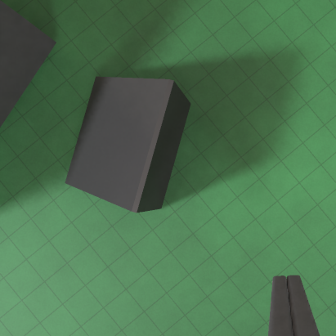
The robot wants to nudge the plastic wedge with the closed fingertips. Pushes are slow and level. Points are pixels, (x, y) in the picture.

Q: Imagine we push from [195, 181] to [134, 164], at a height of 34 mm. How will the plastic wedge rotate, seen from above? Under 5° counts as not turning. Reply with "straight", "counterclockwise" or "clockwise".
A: clockwise
